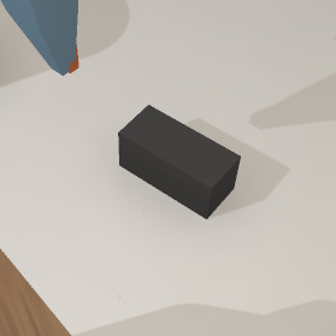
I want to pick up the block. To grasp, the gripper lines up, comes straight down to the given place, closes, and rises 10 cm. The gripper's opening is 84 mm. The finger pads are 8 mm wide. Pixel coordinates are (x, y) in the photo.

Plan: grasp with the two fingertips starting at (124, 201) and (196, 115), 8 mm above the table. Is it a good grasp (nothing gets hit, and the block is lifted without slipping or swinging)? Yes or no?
Yes
